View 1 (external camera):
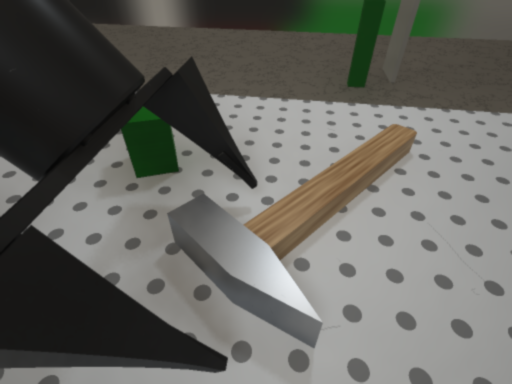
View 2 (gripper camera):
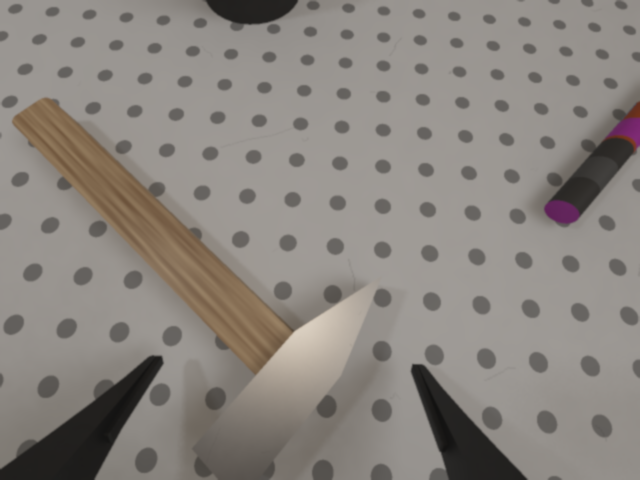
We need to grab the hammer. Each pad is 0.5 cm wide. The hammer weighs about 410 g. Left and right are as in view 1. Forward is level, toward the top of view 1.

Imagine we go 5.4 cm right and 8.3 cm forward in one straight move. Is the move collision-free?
No
